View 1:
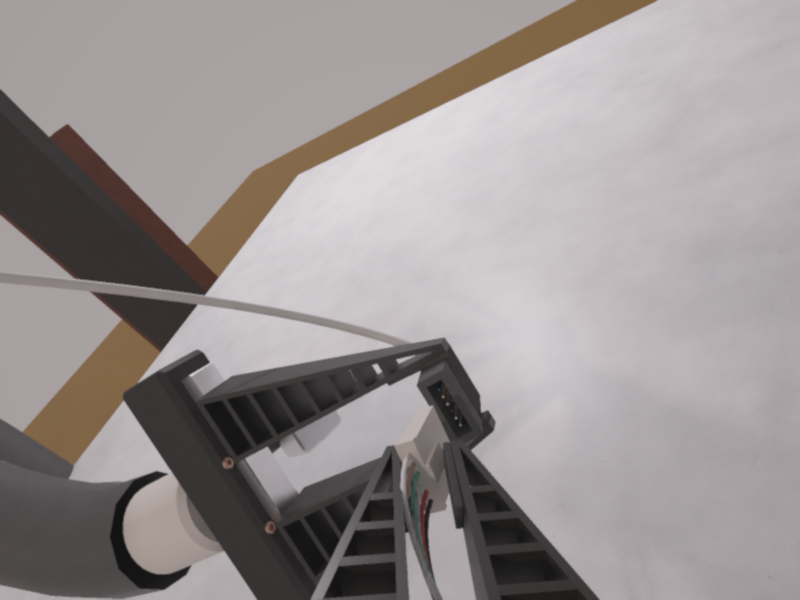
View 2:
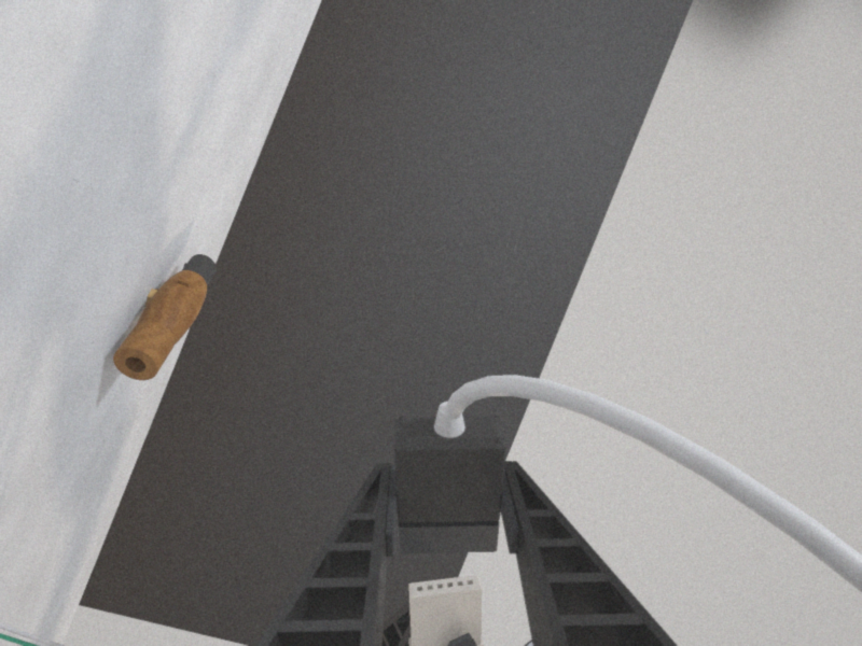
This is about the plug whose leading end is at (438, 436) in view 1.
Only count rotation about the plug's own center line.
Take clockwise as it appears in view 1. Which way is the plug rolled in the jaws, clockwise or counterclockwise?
Counterclockwise
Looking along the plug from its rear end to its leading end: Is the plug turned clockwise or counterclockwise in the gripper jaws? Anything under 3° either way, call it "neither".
Counterclockwise
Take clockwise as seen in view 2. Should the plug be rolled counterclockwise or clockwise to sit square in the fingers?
Counterclockwise
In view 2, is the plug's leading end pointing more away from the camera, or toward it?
Toward
